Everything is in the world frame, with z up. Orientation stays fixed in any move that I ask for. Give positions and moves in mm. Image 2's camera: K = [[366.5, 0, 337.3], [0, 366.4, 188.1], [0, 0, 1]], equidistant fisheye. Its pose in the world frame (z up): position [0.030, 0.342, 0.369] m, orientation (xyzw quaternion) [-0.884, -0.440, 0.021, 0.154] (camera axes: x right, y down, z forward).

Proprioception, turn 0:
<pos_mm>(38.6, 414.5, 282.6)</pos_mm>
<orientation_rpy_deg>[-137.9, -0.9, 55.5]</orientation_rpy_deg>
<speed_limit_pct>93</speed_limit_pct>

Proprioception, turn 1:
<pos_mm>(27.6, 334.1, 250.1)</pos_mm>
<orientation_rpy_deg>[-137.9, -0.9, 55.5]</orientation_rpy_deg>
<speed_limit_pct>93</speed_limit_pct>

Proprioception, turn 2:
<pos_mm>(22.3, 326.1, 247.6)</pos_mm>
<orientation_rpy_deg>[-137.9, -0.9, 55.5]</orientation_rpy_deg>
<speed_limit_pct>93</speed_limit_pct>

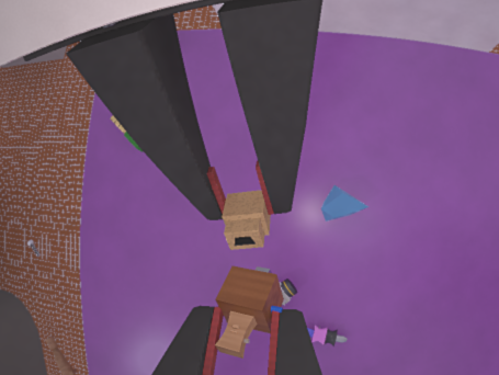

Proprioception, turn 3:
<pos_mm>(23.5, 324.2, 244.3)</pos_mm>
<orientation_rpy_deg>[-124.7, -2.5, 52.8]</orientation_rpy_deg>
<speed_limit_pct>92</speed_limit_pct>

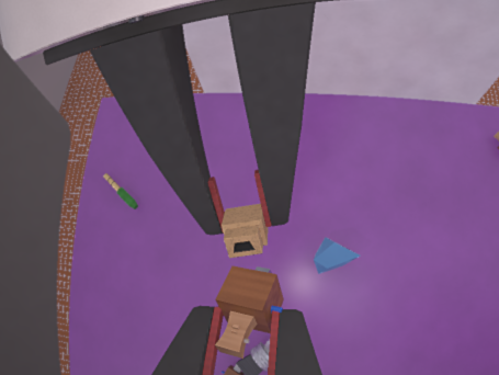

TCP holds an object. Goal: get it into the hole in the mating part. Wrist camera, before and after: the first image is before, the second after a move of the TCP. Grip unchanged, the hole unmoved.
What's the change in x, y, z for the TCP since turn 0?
(-15.1, -90.3, -38.3)

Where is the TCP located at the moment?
(23.5, 324.2, 244.3)
